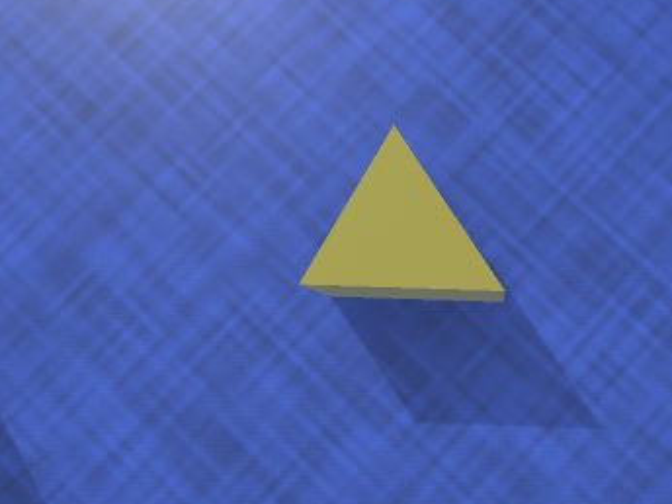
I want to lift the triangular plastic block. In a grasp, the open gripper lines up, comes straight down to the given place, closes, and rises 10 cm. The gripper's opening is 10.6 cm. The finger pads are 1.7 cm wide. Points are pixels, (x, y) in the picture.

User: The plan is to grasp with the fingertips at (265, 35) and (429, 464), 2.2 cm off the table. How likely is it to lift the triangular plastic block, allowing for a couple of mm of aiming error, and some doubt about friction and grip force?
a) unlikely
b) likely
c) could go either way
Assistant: c
